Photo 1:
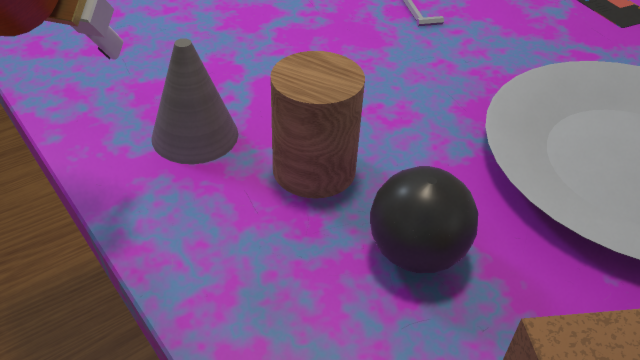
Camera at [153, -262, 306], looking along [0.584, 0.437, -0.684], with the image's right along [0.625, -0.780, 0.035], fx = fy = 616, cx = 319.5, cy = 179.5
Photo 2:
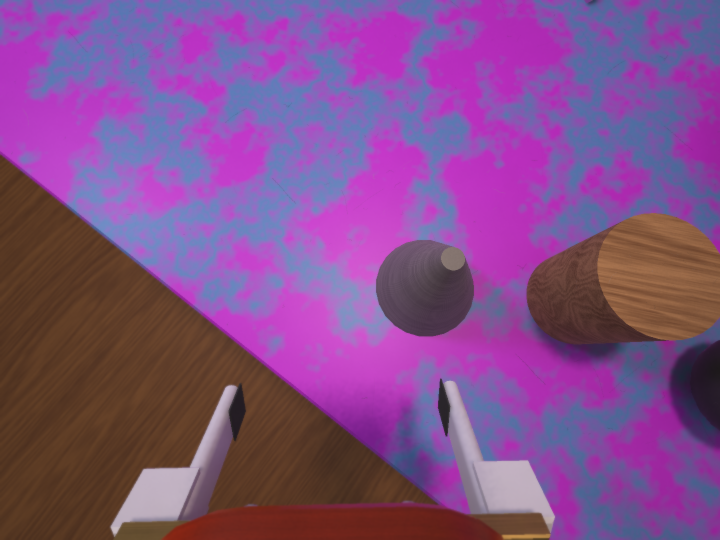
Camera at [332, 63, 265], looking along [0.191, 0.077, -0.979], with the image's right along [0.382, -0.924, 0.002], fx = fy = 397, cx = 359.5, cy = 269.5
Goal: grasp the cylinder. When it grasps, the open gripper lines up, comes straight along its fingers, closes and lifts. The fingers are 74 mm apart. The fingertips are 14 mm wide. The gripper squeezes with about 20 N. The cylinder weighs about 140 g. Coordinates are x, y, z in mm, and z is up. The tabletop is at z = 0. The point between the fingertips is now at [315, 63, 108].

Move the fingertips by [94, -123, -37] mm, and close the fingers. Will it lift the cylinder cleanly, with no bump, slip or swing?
Yes

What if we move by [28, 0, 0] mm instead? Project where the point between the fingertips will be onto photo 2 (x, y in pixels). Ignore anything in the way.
[369, 325]

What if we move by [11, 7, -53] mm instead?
[341, 358]

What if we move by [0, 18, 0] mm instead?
[299, 376]

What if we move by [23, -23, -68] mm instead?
[400, 358]

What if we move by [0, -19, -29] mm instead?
[383, 405]

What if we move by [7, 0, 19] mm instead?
[347, 380]

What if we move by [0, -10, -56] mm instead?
[363, 391]
